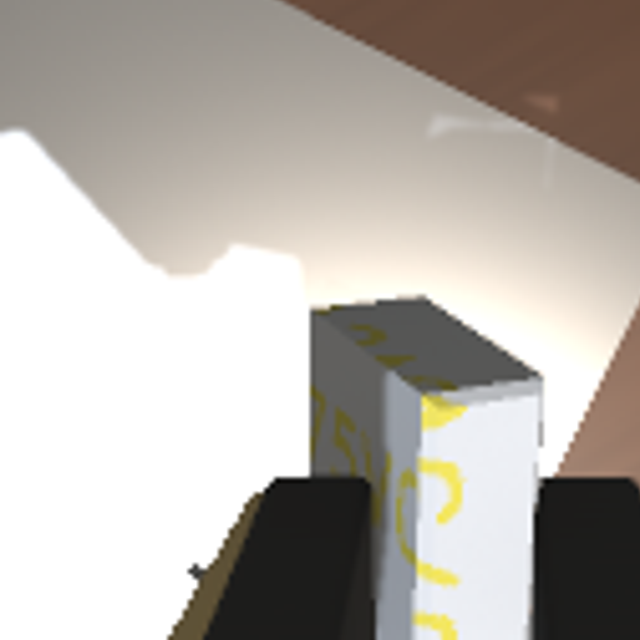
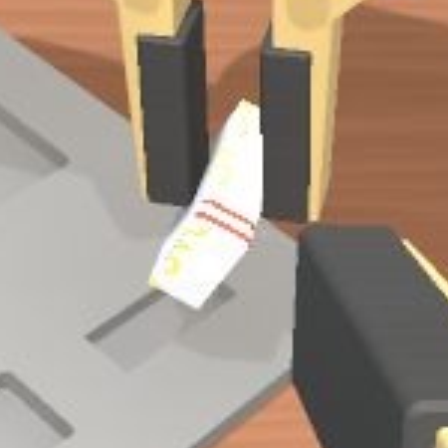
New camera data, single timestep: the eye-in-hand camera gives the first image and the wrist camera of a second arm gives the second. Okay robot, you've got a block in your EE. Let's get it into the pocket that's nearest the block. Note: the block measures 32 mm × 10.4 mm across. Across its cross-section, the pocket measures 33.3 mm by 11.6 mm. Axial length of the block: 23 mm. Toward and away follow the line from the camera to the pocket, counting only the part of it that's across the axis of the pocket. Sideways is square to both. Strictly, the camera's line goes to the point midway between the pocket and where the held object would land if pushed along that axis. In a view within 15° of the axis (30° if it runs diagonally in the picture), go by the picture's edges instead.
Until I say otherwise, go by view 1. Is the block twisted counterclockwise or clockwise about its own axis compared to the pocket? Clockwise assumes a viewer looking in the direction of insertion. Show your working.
Across its leading end, its midline runs from (314, 478) to (402, 463)
Matched to the pocket, that would run from (319, 458) to (397, 484)
So it's rolled about 27° counterclockwise
=> counterclockwise
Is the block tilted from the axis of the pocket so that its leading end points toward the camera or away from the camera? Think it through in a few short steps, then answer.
Leading end at (358, 471)
20 mm back along its center line: (463, 568)
If it were straight, that would be at (398, 548)
The difference has a component of 51.6 px away from the camera
At about 12.02 px/mm, that's 51.6 / 12.02 = 4.3 mm
Its back end leans asin(4.3 / 20) = 12° that way, so its leading end points toward the camera
=> toward
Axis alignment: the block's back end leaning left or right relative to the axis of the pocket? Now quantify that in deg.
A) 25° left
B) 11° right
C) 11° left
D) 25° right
B
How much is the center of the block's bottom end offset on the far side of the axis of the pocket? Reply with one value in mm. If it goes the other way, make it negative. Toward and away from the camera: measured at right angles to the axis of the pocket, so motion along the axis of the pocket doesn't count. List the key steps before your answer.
View 1: leading end at (358, 471), pocket at (309, 449)
View 2: leading end at (195, 236), pocket at (162, 314)
Let g be the gap along the axis, d the offset away from view 1's camera, and s the offset to the right in view 1
s ≈ 3.3 mm
In view 1 it looks 3.5 mm out along the axis: 0.3 g + 0.95 d - 0.03 s = 3.5
In view 2 it looks 15.9 mm out along the axis: 0.7 g - 0.68 d + 0.22 s = 15.9
Solving: g = 19.4 mm, d = -2.3 mm
=> -2.3
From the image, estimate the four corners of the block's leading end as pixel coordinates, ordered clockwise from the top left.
(316, 314), (407, 303), (397, 613), (312, 632)
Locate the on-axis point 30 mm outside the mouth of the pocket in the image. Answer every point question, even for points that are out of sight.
(353, 551)
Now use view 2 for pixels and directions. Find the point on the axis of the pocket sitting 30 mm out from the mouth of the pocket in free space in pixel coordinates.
(190, 204)
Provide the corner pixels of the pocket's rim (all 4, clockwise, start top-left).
(83, 336), (195, 261), (238, 293), (127, 373)
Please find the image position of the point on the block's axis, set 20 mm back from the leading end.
(239, 178)
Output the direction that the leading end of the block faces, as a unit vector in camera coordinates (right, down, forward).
[-0.32, 0.60, 0.74]
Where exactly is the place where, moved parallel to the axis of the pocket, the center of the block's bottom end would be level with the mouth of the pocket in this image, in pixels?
(177, 306)
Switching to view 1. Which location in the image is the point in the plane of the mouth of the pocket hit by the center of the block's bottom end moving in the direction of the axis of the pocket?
(329, 414)
